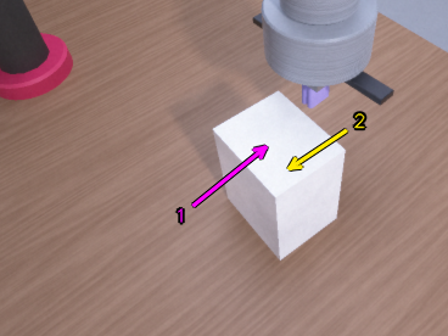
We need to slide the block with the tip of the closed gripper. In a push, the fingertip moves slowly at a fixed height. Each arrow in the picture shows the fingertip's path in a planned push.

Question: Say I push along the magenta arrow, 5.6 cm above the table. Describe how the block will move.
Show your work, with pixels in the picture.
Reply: The push goes from (193, 205) to (265, 147).
In the picture, it goes mostly right.
The center of mass is at (279, 177). Projected to the push's height, it's at (278, 169).
The push's line passes above the center of mass.
Pushing right, above the center of mass, turns it clockwise.
Answer: It slides, and turns clockwise by about 25° (seen from above).
